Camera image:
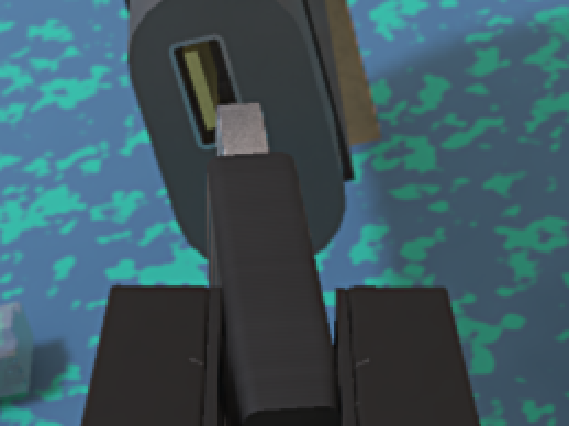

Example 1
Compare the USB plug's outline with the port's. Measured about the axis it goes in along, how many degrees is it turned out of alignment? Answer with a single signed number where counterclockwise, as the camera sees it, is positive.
-13 degrees
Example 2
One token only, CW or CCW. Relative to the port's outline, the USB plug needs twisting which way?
CCW
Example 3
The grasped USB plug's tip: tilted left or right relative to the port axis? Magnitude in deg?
Left, 3 deg
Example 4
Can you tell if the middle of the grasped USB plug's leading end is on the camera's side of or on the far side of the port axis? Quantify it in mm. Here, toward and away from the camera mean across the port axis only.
Far side, 2.5 mm
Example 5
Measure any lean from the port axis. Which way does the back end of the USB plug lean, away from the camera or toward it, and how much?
Away from the camera, 2 degrees.
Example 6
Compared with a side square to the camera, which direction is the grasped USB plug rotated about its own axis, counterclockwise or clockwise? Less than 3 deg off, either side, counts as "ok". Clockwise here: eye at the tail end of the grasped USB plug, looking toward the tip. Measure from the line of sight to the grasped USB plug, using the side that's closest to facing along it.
Clockwise
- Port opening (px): (210, 92)
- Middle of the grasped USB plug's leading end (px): (239, 152)
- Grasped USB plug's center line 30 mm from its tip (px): (271, 356)
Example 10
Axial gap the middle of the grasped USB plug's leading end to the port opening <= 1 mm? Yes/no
No
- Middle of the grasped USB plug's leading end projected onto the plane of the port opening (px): (236, 111)
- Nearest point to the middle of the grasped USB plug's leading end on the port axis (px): (211, 132)
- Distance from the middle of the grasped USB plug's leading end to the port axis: 3.6 mm
